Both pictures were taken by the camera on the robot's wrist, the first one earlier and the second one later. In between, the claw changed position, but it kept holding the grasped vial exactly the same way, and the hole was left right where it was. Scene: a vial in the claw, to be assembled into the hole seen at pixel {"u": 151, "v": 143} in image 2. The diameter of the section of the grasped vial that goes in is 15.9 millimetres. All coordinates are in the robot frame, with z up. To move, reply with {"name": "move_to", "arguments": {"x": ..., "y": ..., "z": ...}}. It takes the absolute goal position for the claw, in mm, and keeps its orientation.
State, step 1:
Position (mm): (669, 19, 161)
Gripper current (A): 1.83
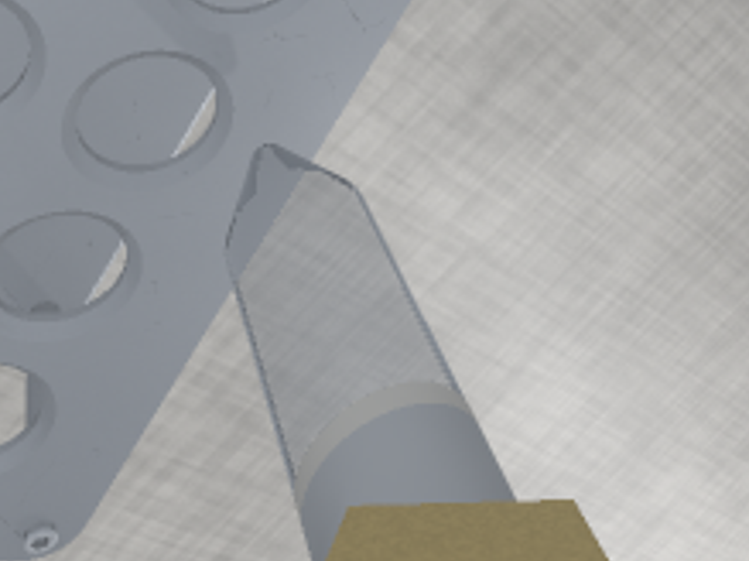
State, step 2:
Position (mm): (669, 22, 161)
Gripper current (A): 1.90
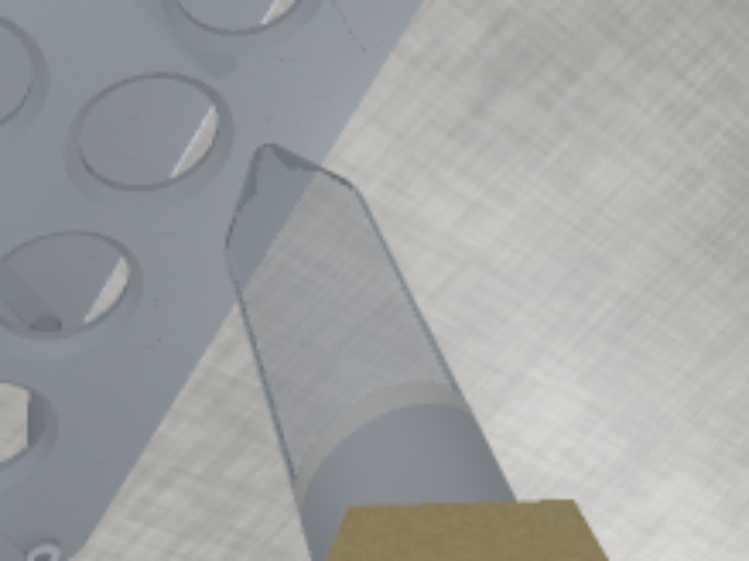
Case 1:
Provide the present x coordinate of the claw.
669
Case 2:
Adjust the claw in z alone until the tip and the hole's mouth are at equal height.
{"name": "move_to", "arguments": {"x": 669, "y": 22, "z": 155}}
